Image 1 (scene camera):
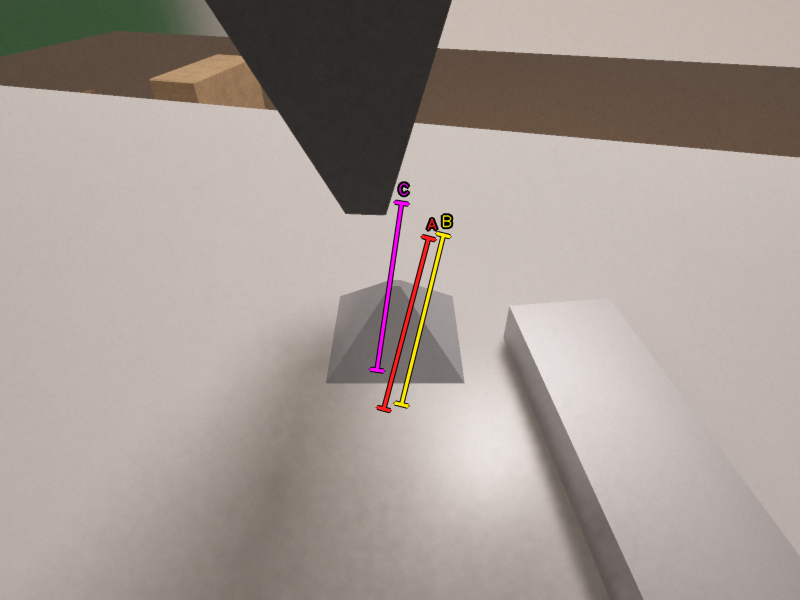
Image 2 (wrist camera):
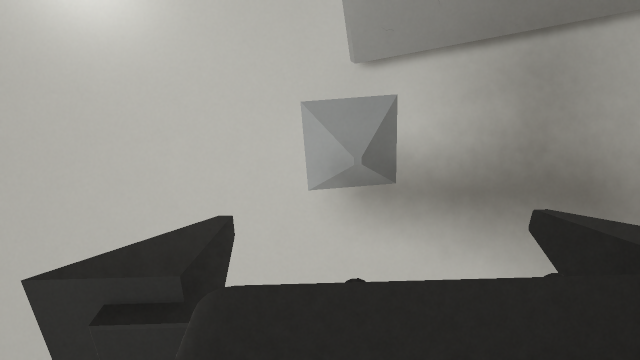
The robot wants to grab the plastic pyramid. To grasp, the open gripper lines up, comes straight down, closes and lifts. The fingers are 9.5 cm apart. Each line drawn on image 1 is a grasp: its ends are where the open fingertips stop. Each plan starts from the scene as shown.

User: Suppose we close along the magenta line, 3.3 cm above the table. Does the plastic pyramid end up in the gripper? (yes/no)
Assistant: no

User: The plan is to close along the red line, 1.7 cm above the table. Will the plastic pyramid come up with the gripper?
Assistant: No
